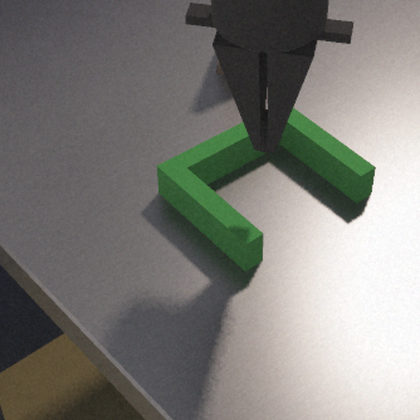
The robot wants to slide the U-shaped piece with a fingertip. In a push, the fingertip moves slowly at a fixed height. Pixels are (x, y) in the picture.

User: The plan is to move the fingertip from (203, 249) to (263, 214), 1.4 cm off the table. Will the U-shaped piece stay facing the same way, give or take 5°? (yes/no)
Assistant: no
